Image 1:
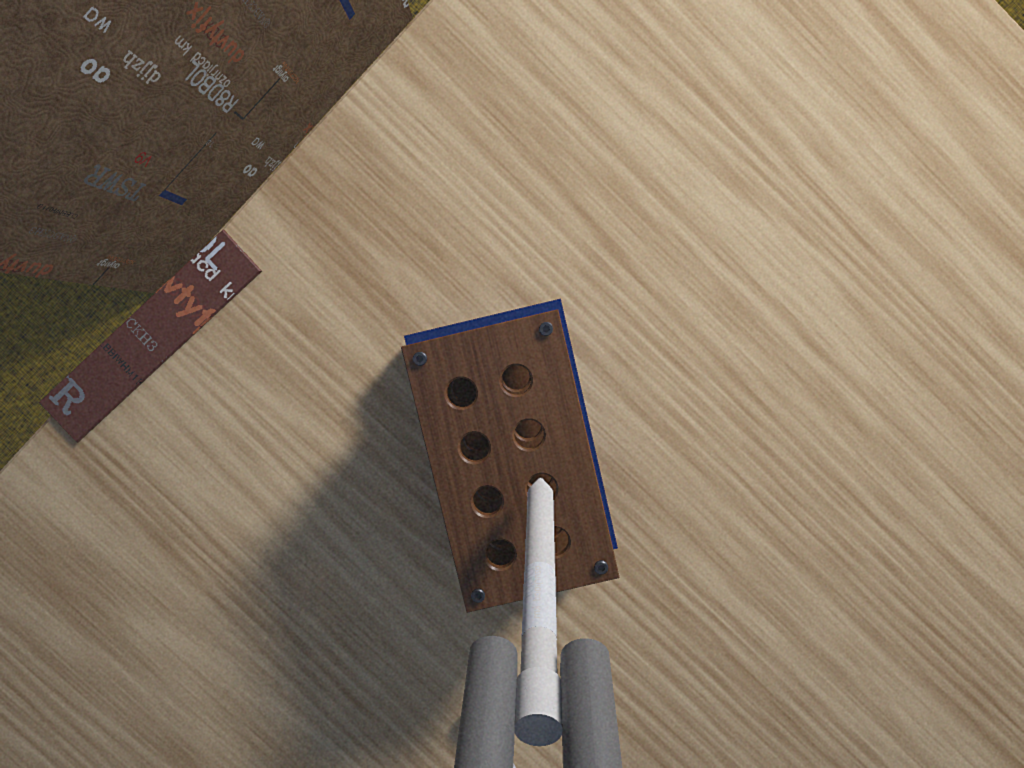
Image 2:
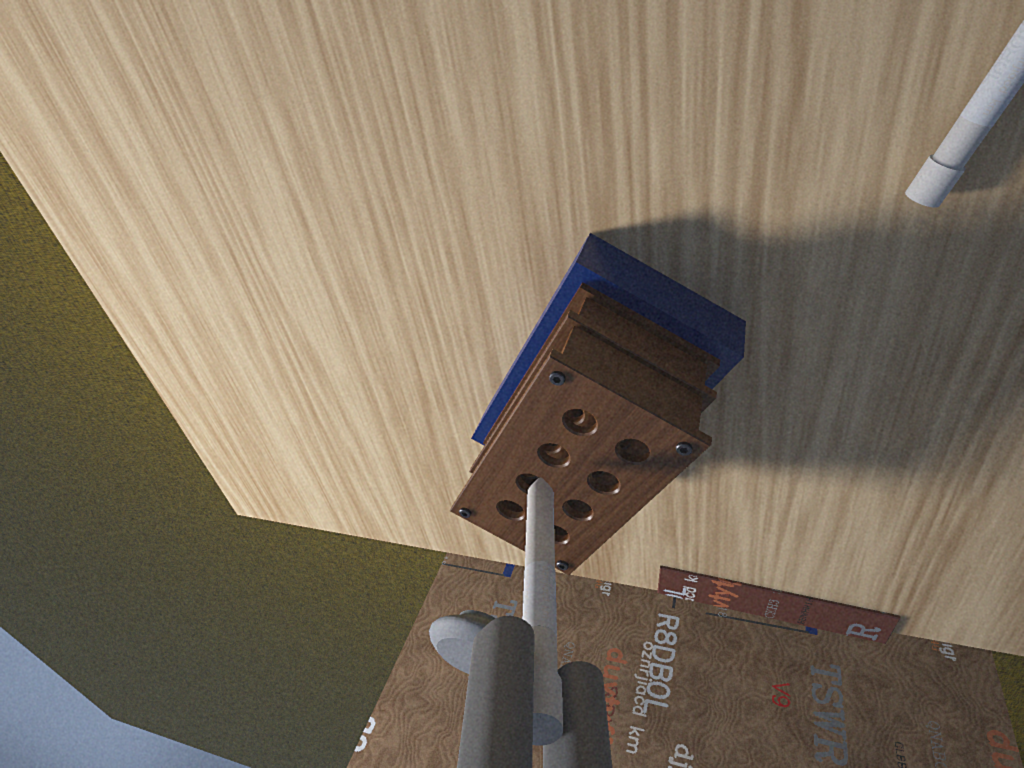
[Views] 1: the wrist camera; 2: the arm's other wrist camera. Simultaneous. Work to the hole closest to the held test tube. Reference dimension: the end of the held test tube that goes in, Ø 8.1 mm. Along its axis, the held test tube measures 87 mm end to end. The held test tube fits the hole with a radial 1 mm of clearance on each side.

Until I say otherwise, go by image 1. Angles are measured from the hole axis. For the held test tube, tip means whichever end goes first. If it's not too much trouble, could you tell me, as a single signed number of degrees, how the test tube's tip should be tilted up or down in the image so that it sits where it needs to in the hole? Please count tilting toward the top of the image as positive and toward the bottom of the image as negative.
-21°
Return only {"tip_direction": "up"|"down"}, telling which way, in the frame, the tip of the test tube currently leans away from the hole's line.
{"tip_direction": "up"}
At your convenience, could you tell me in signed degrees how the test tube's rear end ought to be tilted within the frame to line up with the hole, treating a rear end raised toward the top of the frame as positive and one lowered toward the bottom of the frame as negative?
+21°
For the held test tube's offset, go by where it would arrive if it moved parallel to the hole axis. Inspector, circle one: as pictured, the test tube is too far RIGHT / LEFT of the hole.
Left
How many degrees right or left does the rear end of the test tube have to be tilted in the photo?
2° right.
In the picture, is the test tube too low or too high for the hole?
It's too high in the picture.
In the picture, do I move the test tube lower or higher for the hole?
Move it lower in the picture.
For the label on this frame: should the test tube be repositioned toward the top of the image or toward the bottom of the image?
Bottom
